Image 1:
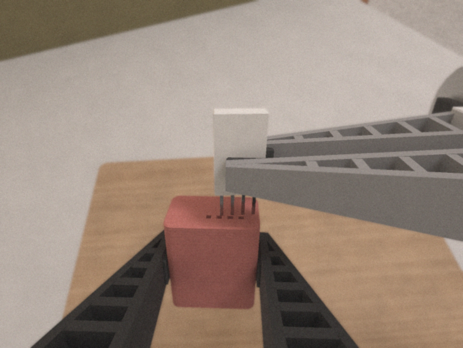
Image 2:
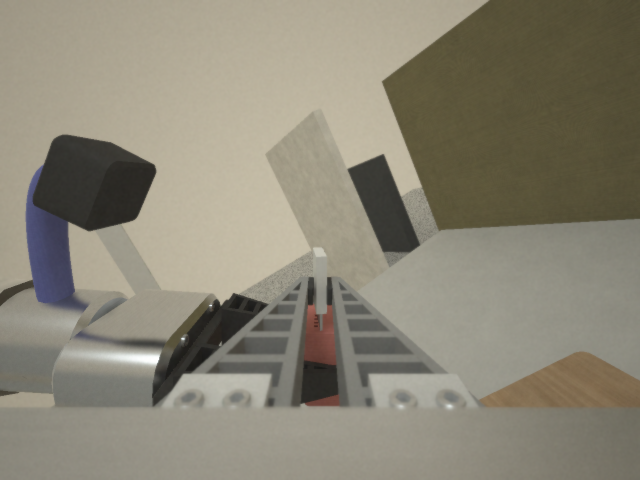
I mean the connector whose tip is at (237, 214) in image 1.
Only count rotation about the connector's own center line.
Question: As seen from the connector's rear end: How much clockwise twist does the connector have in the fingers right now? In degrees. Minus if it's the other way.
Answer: -6

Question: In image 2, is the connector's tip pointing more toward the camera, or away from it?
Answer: Away
